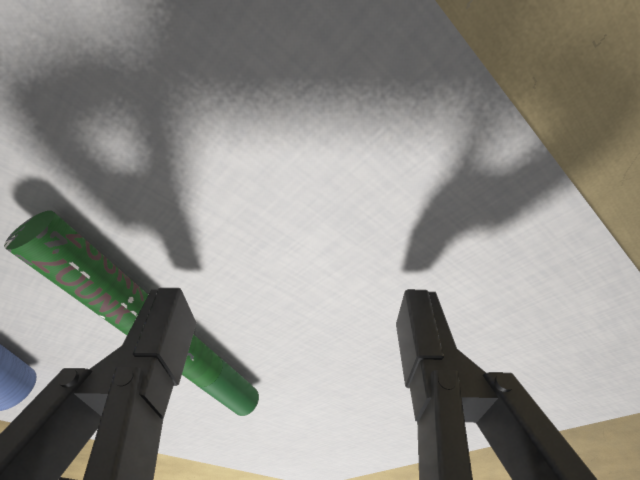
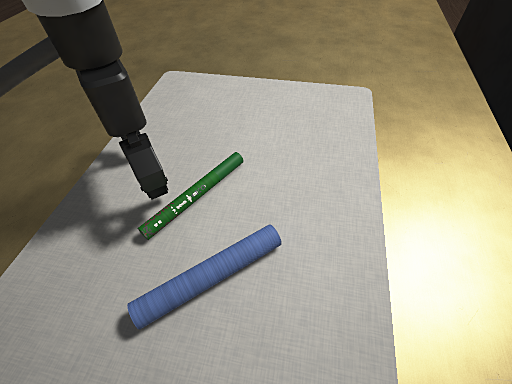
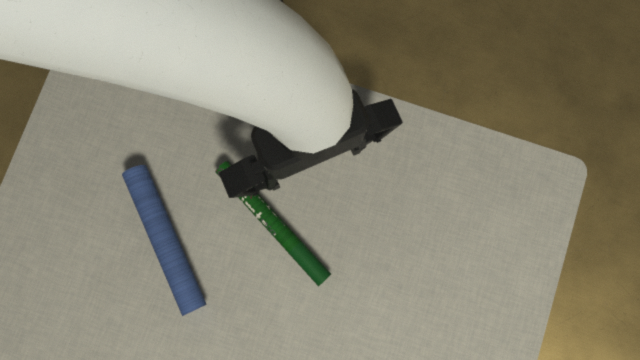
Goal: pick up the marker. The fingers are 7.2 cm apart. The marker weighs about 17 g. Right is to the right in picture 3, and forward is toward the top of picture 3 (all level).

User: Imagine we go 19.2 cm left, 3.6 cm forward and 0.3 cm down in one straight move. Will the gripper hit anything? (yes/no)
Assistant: yes
